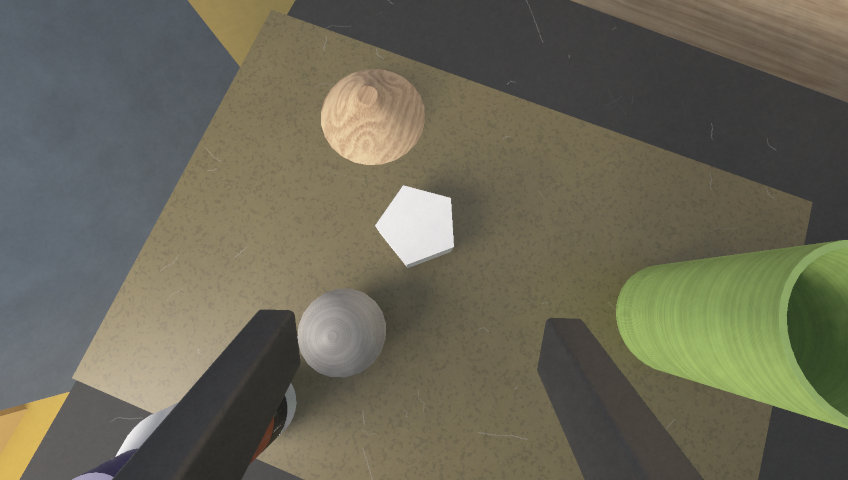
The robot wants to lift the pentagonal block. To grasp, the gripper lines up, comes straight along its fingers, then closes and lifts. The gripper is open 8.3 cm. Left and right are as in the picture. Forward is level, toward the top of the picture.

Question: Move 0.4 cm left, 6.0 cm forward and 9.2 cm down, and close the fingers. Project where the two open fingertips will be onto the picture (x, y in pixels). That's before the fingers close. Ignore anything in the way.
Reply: [349, 224] and [477, 227]

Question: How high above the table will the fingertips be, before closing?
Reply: 2.6 cm

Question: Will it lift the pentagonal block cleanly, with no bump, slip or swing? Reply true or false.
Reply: false
